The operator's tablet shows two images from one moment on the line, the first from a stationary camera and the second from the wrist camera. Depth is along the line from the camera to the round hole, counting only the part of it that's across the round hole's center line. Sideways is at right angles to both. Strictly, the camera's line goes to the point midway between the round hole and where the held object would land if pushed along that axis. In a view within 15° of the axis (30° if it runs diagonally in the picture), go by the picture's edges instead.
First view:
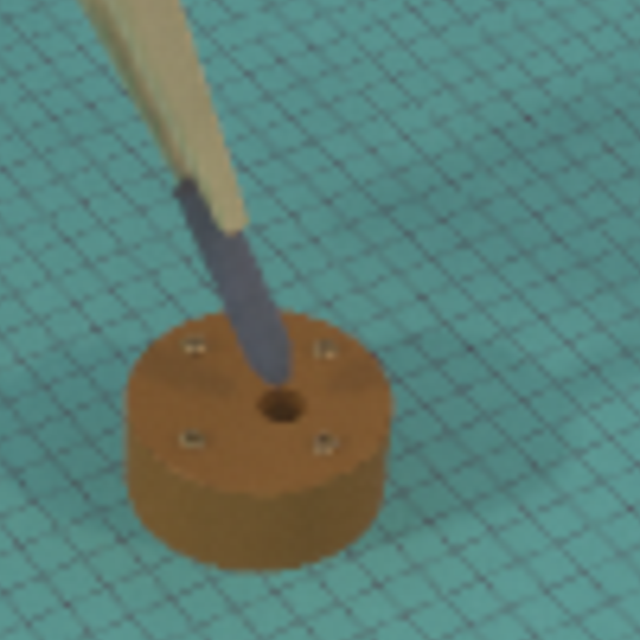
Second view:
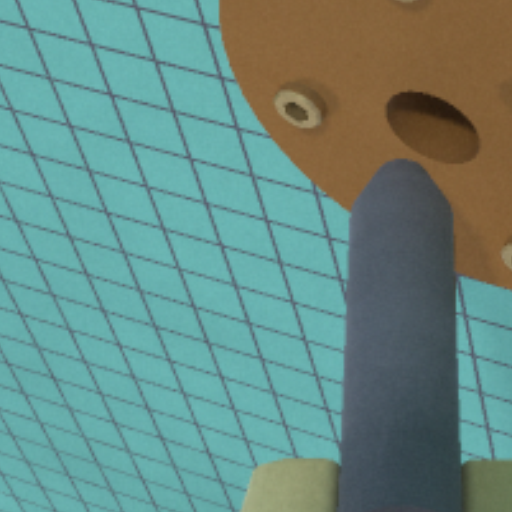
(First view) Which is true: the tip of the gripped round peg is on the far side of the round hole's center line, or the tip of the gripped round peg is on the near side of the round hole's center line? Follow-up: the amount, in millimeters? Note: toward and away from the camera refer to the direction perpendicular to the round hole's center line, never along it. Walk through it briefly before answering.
The first view: leading end at [280, 378], round hole at [282, 405]
The second view: leading end at [401, 180], round hole at [432, 128]
Let g be the gap along the axis, d the offset away from the first view's camera, and s the offset to the right in the first view
s ≈ -0.6 mm
In the first view it looks 5.1 mm out along the axis: 0.73 g + 0.68 d = 5.1
In the second view it looks -0.1 mm across the axis (right is positive): 0.99 d - 0.16 s = -0.1
Solving: g = 7.2 mm, d = -0.2 mm
Final answer: 0.2 mm to the near side

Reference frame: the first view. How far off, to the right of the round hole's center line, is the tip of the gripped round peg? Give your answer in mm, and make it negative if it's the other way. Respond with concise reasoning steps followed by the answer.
Leading end at [280, 378], round hole at [282, 405]
Gap along the axis ≈ 7.1 mm
Pushed straight in, it lands at [279, 406]
Its miss has a component of 3.2 px left
Scale that way ≈ 5.09 px/mm
Offset = 3.2 / 5.09 = 0.6 mm
Final answer: -0.6

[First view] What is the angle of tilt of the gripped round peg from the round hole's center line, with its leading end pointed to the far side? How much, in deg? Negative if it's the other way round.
-16
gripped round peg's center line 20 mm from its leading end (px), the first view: [242, 289]
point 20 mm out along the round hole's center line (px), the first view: [286, 327]
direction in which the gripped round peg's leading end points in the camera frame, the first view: [0.38, 0.72, 0.57]
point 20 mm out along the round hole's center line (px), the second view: [339, 291]
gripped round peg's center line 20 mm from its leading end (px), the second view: [401, 331]
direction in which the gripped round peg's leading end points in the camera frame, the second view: [-0.07, -0.61, 0.79]
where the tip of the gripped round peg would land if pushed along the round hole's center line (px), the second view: [433, 124]

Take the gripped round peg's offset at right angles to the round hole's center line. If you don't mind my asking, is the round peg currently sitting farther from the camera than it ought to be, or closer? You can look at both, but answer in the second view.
closer

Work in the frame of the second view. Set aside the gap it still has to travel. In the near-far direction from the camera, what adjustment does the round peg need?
Move it farther from the camera.
